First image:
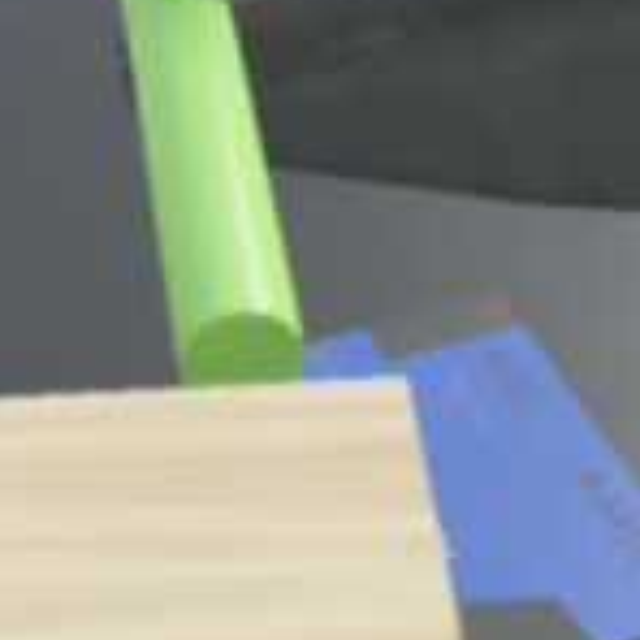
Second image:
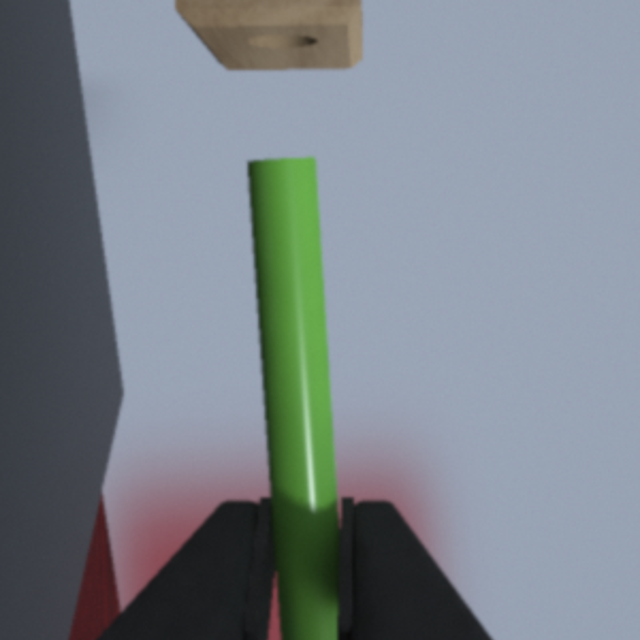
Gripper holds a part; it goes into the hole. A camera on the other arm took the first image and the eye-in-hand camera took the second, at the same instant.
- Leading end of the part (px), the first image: [241, 362]
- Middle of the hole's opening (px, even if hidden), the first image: [201, 502]
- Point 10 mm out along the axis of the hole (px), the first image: [191, 387]
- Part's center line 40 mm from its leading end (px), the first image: [174, 3]
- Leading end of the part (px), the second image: [281, 159]
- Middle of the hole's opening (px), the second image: [282, 41]
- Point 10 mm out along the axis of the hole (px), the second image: [284, 139]
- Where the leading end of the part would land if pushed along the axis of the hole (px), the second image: [278, 36]
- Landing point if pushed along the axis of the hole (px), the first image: [257, 501]
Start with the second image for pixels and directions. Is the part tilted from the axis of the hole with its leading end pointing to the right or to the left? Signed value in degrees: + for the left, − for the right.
3
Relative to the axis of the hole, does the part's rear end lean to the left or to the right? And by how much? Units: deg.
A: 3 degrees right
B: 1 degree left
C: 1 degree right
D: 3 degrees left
A
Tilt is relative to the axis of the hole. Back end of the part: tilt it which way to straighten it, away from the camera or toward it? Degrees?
Toward the camera, 3°
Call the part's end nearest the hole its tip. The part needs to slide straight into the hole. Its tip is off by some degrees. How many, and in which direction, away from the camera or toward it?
3 degrees, toward the camera.
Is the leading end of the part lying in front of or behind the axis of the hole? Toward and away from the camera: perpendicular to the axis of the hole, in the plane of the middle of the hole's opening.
In front
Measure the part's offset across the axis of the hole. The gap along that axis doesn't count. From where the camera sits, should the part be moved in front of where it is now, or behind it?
behind
